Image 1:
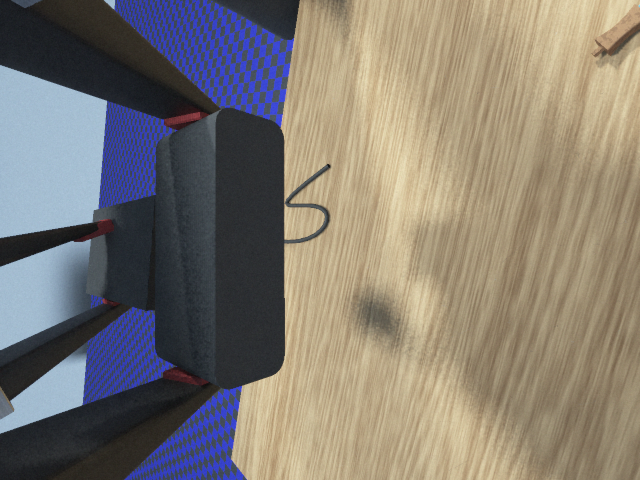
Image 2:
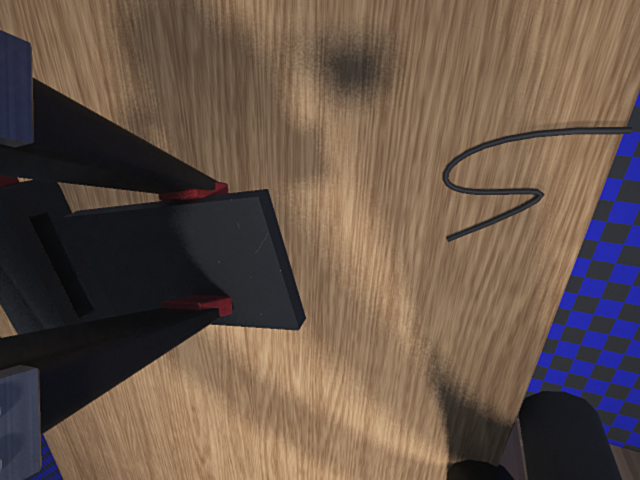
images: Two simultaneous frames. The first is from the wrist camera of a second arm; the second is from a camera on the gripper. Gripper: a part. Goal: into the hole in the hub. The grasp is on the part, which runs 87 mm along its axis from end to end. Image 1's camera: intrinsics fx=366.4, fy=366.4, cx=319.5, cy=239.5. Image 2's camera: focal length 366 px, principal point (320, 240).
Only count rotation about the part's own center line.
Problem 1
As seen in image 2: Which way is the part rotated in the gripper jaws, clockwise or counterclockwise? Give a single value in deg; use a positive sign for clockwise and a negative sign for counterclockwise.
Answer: -27
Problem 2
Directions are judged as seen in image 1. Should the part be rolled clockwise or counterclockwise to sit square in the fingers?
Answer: counterclockwise
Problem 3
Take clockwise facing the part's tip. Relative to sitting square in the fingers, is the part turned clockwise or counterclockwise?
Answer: clockwise
